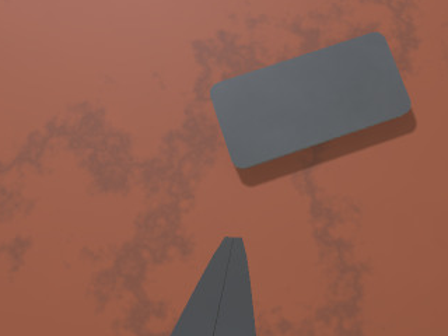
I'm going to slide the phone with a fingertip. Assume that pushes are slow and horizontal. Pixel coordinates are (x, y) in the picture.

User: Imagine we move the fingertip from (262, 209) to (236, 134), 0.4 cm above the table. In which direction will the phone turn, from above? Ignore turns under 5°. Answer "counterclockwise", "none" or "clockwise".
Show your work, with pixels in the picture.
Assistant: In the picture, it goes mostly up.
The center of mass is at (309, 99).
The push's line passes left of the center of mass.
Pushing up, left of the center of mass, turns it clockwise.
Answer: clockwise
